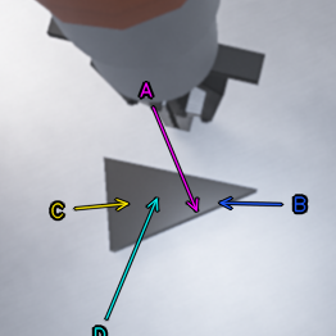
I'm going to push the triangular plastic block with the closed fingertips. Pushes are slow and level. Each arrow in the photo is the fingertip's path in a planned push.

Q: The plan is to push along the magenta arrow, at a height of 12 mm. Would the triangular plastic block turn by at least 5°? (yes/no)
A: yes
